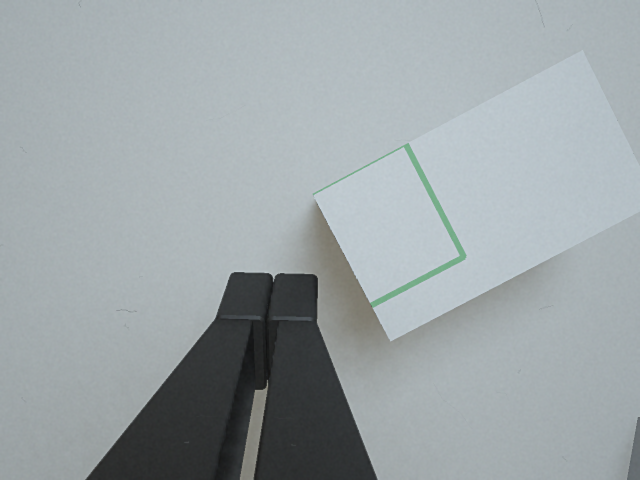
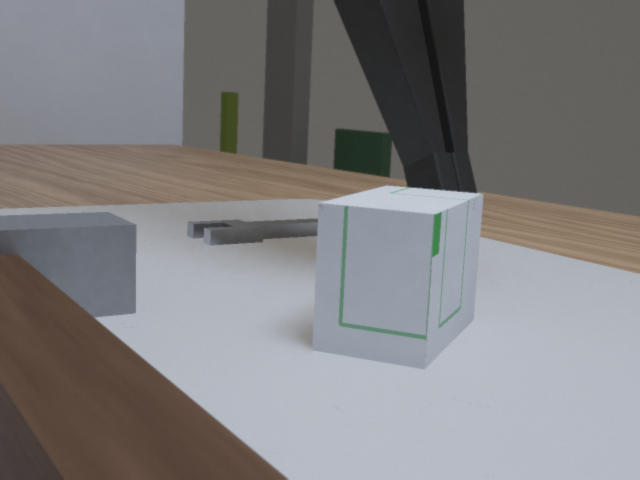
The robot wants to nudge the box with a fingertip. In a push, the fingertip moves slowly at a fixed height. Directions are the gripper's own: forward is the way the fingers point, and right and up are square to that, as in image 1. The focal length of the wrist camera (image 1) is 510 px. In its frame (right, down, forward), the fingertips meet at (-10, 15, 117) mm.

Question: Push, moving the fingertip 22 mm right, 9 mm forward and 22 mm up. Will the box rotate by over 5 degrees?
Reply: Yes.

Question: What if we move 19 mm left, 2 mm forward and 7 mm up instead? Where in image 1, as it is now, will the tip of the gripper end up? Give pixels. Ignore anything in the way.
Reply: (191, 274)

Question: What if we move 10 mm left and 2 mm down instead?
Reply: (233, 313)

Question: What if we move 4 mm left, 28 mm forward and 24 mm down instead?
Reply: (271, 323)

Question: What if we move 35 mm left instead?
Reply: (123, 303)

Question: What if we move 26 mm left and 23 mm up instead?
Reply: (148, 213)
